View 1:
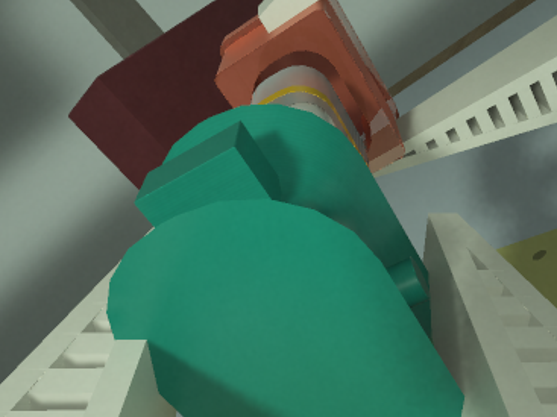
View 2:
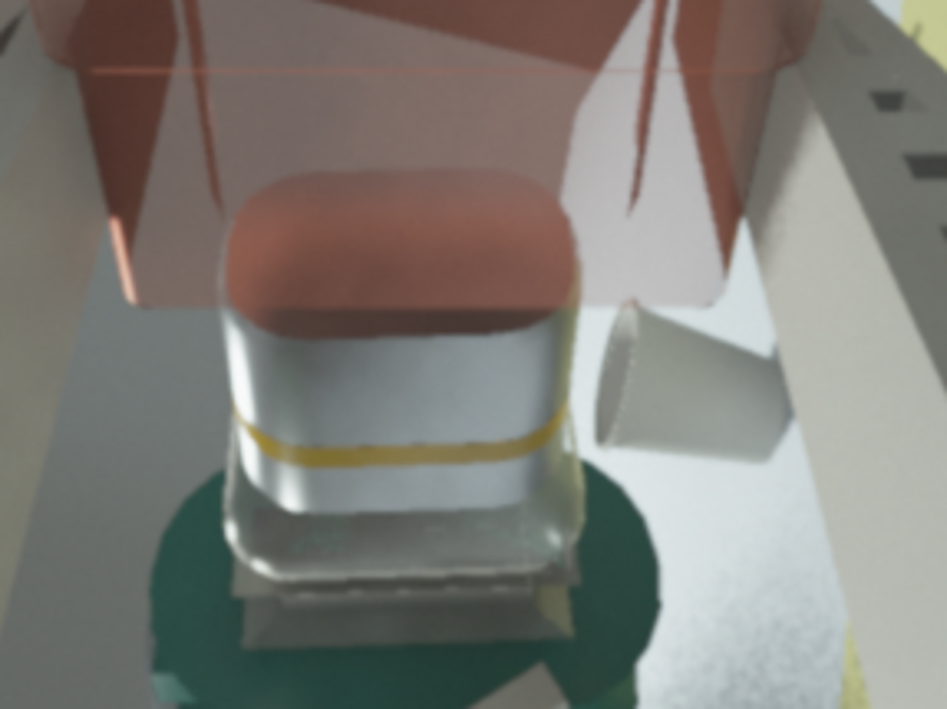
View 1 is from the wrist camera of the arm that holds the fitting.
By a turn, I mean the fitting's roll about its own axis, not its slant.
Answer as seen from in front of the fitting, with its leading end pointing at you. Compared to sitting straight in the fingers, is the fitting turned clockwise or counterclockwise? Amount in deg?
Clockwise, 29°
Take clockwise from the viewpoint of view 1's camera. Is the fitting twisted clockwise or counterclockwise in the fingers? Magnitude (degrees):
Counterclockwise, 29°
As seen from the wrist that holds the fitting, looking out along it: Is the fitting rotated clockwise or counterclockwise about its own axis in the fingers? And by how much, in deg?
Counterclockwise, 29°
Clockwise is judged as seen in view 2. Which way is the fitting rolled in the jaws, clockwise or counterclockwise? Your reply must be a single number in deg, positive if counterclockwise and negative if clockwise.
-29
